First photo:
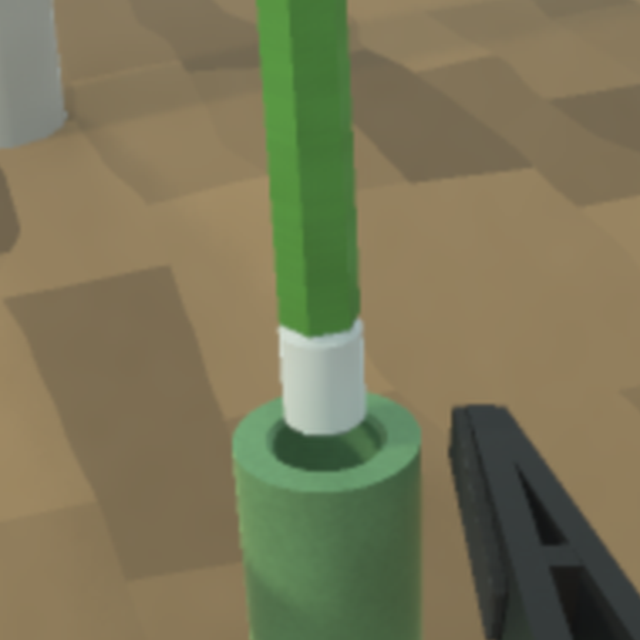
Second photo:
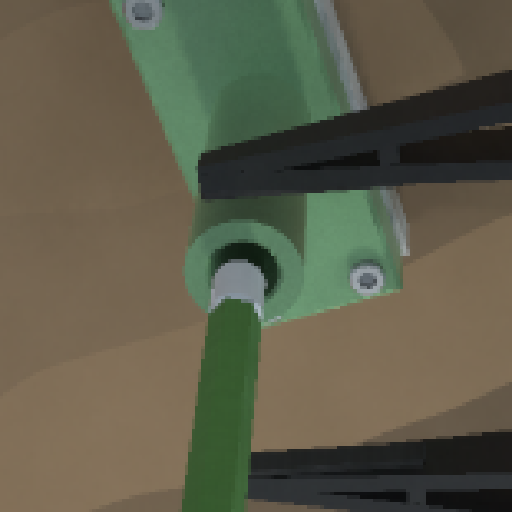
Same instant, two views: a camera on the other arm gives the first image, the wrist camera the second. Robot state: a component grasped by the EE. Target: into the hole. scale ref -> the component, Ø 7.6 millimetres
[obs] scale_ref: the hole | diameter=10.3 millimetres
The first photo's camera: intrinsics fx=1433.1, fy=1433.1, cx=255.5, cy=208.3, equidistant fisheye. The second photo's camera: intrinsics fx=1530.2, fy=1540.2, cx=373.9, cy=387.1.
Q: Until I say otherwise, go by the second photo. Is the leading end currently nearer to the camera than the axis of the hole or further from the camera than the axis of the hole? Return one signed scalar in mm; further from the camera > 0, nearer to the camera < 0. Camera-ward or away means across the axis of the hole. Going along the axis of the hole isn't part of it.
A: 0
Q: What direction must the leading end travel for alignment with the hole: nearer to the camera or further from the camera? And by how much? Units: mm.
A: 0 mm
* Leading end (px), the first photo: [325, 421]
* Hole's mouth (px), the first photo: [326, 437]
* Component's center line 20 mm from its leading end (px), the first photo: [315, 227]
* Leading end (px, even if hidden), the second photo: [239, 279]
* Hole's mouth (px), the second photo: [244, 274]
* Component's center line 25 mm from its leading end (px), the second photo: [228, 374]
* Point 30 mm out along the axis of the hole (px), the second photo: [231, 389]
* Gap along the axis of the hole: 1 mm
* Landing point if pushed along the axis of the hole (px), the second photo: [240, 274]
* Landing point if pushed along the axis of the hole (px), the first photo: [326, 434]
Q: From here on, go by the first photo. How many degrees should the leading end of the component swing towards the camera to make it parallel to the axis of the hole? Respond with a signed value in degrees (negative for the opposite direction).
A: 0
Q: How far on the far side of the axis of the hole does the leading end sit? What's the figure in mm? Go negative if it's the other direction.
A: 1
